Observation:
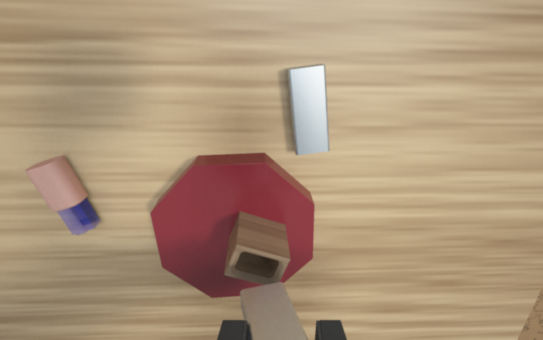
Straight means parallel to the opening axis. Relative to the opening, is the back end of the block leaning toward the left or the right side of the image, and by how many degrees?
Toward the right side, 12 degrees
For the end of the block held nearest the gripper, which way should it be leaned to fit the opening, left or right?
left
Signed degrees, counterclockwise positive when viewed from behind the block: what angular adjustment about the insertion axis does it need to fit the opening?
-21
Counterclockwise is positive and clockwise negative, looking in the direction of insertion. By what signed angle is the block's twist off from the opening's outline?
+21°
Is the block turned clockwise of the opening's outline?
No.
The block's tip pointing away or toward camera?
away
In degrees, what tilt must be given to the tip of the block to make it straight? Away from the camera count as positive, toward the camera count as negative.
-5°
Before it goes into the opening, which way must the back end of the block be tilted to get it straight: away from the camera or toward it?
The back end must be tilted 5° away from the camera.
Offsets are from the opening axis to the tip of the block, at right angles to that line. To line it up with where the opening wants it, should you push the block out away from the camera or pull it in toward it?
Push out
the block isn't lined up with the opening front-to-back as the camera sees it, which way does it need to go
back, away from the camera
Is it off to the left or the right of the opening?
right
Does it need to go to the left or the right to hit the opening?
left
